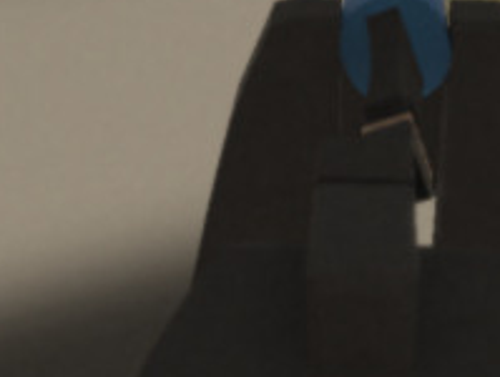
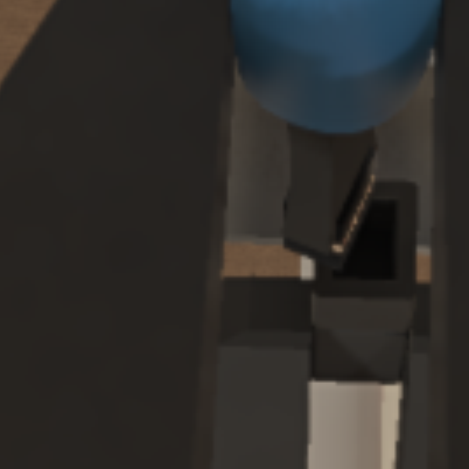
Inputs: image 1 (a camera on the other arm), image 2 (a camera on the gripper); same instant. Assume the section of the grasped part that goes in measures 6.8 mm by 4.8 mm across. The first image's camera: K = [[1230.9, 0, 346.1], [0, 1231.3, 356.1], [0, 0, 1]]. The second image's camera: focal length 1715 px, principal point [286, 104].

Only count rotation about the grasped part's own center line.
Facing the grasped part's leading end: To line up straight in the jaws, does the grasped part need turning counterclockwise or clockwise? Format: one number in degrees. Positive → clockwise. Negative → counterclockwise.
+20.8

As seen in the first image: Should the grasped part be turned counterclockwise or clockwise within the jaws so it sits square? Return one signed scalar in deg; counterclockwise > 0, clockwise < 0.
-20.8

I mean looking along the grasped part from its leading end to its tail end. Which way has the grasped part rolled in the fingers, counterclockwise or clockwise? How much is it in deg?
counterclockwise, 20.8°
